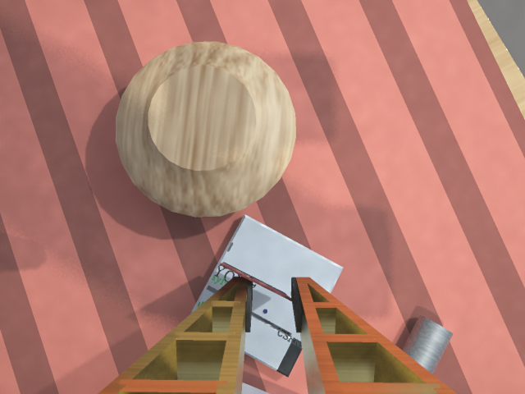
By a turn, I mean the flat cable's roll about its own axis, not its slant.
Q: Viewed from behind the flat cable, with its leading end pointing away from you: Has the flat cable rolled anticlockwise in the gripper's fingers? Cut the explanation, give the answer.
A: no

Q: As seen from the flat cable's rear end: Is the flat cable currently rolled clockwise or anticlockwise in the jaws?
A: clockwise
